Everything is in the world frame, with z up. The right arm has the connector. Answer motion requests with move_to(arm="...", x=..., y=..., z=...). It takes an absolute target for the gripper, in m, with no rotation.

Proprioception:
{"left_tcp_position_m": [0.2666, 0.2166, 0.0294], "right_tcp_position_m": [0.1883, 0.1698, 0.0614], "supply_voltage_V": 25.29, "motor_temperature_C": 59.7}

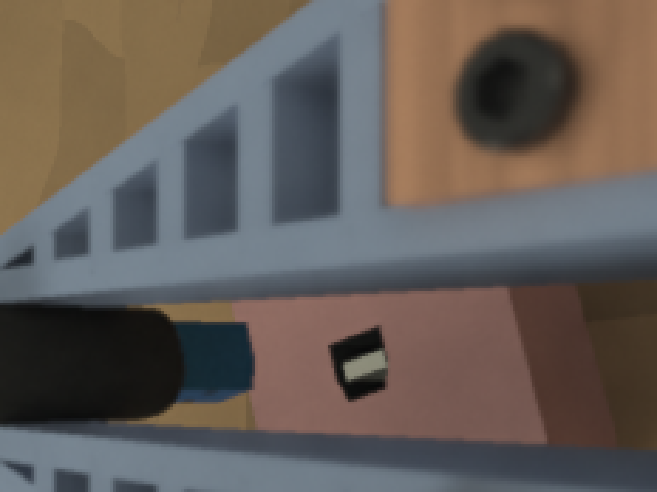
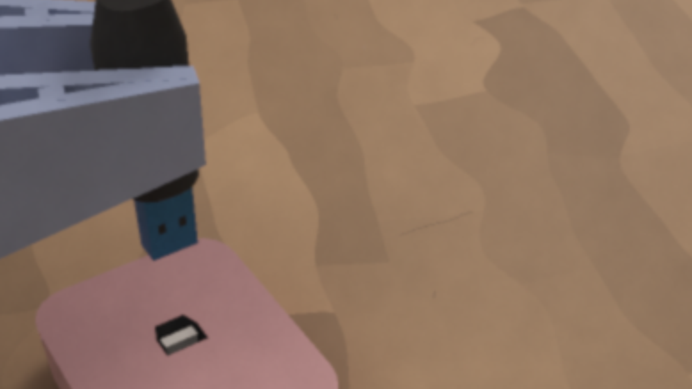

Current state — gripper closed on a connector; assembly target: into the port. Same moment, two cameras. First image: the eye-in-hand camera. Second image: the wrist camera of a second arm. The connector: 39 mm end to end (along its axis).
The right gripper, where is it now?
[0.1883, 0.1698, 0.0614]

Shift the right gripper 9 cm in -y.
move_to(arm="right", x=0.1883, y=0.0798, z=0.0614)

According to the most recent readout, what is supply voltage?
25.29 V

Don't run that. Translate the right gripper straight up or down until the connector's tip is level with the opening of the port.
move_to(arm="right", x=0.1883, y=0.1698, z=0.0396)
